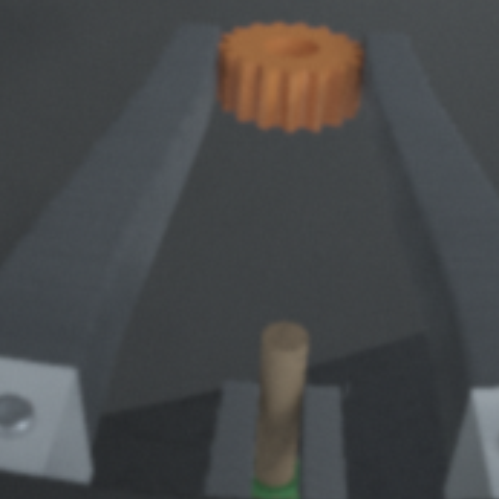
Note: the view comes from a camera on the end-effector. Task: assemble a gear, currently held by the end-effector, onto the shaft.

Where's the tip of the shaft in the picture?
(285, 336)
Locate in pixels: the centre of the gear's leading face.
(287, 100)
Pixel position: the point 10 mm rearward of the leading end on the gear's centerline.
(291, 55)
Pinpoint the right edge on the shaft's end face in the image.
(308, 338)
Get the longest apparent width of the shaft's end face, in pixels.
46 px
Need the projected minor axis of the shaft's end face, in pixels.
29 px
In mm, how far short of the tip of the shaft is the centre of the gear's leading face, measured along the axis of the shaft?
65.3 mm
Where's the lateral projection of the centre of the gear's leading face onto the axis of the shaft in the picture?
(302, 100)
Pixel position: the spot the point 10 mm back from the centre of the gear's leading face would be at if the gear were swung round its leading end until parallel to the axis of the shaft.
(290, 55)
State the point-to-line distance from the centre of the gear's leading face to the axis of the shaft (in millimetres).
3.1 mm
